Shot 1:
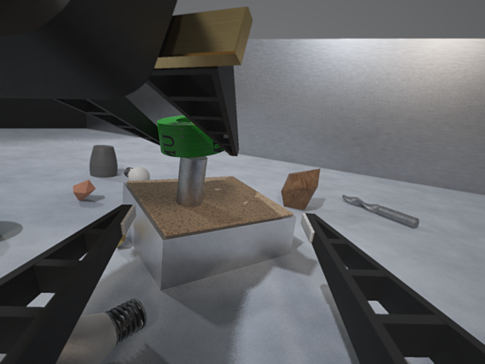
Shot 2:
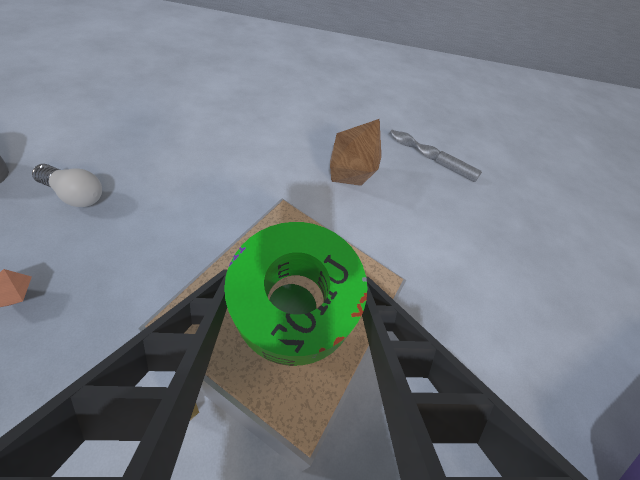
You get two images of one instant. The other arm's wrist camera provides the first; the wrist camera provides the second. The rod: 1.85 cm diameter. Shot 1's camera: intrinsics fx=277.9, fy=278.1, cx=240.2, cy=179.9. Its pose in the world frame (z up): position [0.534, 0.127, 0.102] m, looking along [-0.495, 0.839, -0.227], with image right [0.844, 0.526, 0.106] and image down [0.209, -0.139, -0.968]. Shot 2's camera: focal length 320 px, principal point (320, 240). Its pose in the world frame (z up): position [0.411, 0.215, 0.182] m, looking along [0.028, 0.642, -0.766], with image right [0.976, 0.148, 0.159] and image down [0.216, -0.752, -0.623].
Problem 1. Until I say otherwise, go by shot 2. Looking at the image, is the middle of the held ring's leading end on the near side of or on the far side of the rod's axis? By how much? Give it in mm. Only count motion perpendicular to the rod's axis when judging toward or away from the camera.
Near side, 1 mm

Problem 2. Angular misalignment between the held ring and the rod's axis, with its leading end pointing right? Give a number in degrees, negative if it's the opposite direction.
6

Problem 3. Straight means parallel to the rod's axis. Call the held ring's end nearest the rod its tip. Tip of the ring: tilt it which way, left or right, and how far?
6° to the left

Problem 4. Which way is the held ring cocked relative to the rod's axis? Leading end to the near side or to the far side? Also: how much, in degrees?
Far side, 10°

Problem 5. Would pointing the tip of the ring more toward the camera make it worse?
No

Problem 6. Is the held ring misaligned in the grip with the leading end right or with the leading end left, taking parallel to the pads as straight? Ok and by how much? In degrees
0°
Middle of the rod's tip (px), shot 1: (194, 156)
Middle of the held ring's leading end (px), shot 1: (194, 148)
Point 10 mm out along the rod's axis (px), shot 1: (195, 142)
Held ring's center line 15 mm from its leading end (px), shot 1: (192, 126)
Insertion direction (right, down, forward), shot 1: [-0.16, 0.94, 0.30]
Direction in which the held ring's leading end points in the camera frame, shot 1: [0.02, 0.93, 0.36]
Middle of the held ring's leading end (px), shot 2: (295, 301)
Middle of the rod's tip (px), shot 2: (293, 305)
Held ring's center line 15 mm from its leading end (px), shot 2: (297, 287)
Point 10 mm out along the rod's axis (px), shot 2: (298, 294)
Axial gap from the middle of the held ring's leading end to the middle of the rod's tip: 6 mm
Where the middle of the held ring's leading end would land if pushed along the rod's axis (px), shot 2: (293, 307)
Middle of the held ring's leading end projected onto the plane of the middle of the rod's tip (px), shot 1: (193, 156)
